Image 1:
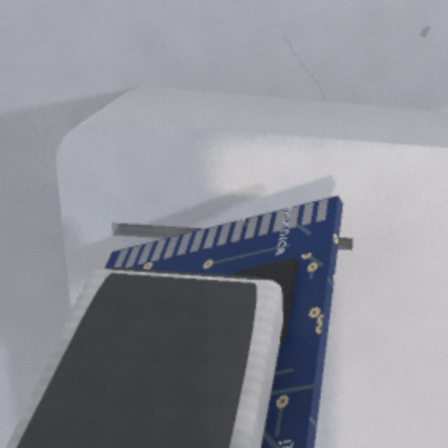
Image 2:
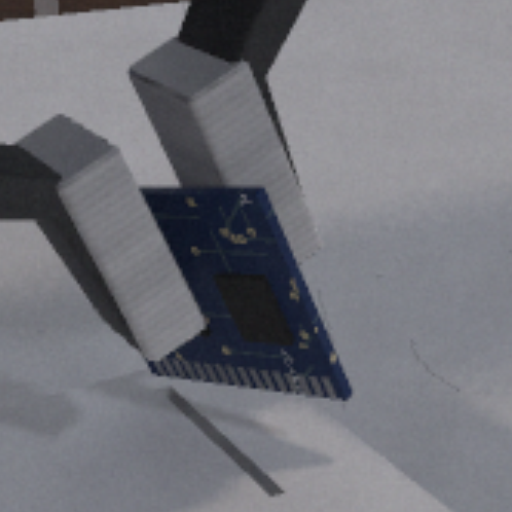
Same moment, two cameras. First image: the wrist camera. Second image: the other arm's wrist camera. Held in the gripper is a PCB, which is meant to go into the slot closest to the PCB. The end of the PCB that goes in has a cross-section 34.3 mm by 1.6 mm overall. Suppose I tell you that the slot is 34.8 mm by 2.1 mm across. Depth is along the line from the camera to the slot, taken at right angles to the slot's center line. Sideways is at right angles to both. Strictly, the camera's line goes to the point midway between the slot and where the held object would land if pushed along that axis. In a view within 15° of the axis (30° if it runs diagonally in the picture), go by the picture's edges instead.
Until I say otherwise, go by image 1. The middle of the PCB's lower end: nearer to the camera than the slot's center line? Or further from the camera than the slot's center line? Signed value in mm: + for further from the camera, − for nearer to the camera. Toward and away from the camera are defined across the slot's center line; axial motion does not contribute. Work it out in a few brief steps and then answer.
Image 1: leading end at (223, 227), slot at (234, 236)
Image 2: leading end at (247, 384), slot at (217, 437)
Let g be the gap along the axis, d the offset away from image 1's camera, and s the offset to the right in image 1
s ≈ -1.9 mm
In image 1 it looks -0.6 mm out along the axis: 0.5 g + 0.87 d + 0.02 s = -0.6
In image 2 it looks 7.1 mm out along the axis: 0.87 g - 0.04 d - 0.5 s = 7.1
Solving: g = 6.9 mm, d = -4.6 mm
So: -4.6

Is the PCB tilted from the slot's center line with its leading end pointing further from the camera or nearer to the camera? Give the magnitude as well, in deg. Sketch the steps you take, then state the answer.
If it were straight, the PCB would be seen about 30° from end-on
It's seen about 50° from end-on
Its tail end leans 50 - 30 = 20° further from the camera, so its leading end points nearer to the camera
So: Nearer, 20°

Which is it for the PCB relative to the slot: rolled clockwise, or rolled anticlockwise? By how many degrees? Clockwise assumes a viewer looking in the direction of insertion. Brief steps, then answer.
Across its leading end, its midline runs from (116, 254) to (341, 198)
Matched to the slot, that would run from (91, 217) to (351, 237)
So it's rolled about 26° anticlockwise
So: Anticlockwise, 26°

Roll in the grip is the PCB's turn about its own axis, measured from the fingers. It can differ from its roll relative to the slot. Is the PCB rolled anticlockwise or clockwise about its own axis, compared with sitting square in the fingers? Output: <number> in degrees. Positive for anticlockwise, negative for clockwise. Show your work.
Across its leading end, its midline runs from (116, 254) to (341, 198)
Square in the fingers, that would run from (91, 217) to (351, 237)
So it's rolled about 26° anticlockwise
So: +26
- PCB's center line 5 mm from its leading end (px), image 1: (214, 256)
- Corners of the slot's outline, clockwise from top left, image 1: (111, 222), (353, 238), (352, 250), (112, 235)
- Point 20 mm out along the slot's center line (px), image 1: (199, 316)
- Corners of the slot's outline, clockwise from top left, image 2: (157, 389), (170, 385), (285, 492), (271, 496)
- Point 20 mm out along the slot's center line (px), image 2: (211, 305)
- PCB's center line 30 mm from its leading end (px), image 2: (160, 207)
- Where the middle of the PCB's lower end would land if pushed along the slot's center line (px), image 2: (248, 427)
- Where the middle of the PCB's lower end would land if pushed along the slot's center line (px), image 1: (234, 205)

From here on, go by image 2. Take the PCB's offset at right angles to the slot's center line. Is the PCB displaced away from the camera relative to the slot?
Yes
